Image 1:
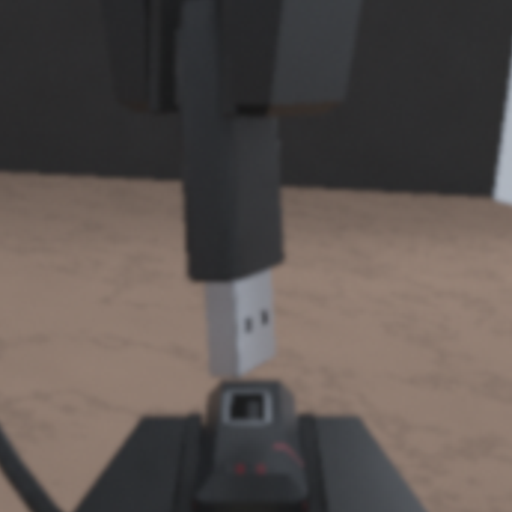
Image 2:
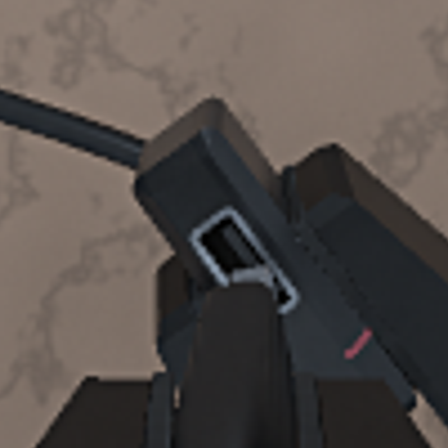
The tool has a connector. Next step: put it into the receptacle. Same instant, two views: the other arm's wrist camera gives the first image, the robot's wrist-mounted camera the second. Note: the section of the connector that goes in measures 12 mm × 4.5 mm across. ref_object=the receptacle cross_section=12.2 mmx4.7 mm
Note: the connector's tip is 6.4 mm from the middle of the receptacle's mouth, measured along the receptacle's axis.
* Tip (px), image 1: (243, 366)
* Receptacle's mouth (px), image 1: (247, 407)
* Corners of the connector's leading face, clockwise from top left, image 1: (208, 376), (246, 355), (276, 356), (240, 378)
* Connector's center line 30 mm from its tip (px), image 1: (230, 135)
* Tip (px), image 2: (262, 320)
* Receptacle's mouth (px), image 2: (244, 268)
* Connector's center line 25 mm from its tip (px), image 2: (245, 427)
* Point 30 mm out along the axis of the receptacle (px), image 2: (243, 383)
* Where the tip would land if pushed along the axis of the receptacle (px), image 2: (262, 298)
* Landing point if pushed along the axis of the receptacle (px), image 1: (243, 416)
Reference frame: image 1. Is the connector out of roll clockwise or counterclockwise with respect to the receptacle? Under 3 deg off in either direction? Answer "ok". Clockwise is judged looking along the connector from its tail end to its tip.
Clockwise
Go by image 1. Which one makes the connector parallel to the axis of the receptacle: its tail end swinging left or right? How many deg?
Right, 4 deg
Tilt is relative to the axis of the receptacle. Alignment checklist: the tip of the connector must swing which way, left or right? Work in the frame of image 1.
left
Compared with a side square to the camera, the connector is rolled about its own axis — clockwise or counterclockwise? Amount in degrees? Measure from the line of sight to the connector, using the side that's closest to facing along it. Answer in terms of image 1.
Clockwise, 25 deg
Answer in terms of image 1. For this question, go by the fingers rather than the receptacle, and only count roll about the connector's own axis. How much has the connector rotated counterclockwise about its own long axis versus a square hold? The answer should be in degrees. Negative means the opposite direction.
13
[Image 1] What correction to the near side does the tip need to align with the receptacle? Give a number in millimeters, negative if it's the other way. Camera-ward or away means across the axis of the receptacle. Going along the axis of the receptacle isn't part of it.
-4.0
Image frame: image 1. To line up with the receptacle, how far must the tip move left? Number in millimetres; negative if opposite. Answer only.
-0.5
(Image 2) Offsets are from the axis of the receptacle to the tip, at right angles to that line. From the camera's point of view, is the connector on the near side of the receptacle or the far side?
The far side.
